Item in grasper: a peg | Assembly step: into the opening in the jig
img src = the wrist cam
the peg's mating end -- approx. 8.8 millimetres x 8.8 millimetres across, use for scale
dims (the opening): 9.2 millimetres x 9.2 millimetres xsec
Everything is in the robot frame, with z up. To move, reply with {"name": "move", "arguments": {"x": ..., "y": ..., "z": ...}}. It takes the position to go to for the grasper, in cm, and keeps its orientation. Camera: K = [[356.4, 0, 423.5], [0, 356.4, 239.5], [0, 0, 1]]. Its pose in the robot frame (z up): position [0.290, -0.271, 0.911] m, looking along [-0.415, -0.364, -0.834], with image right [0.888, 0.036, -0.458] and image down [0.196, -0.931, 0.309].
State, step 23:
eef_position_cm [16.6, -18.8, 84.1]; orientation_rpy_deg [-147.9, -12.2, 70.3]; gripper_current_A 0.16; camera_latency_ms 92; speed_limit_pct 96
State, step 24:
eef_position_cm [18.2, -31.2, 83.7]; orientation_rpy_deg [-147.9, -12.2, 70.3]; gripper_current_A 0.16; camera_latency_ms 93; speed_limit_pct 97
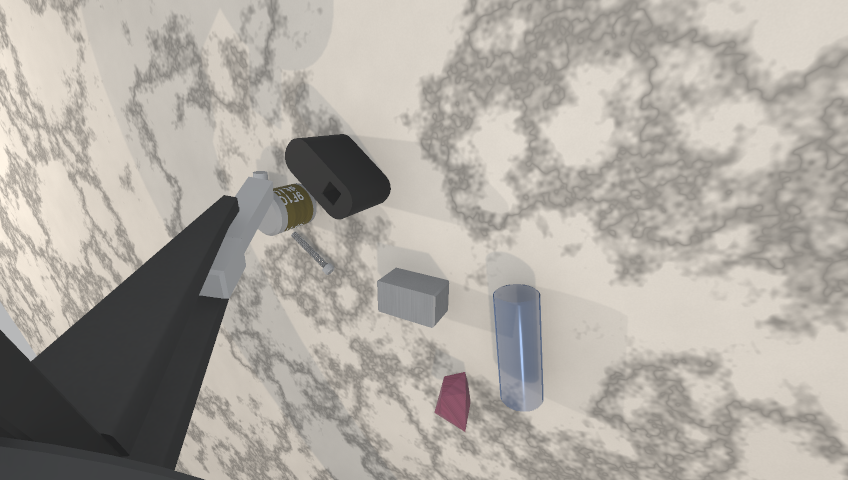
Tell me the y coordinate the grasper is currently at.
-31.2 cm
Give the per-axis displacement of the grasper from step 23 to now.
[1.6, -12.4, -0.4]
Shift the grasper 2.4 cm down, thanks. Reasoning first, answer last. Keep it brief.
Now at [18.2, -31.2, 83.7]
Move by [0.0, 0.0, -2.4]
x: 18.2 + 0.0 = 18.2
y: -31.2 + 0.0 = -31.2
z: 83.7 - 2.4 = 81.3
So: {"name": "move", "arguments": {"x": 18.2, "y": -31.2, "z": 81.3}}
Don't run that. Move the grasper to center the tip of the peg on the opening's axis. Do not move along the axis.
{"name": "move", "arguments": {"x": 17.4, "y": -32.5, "z": 83.7}}
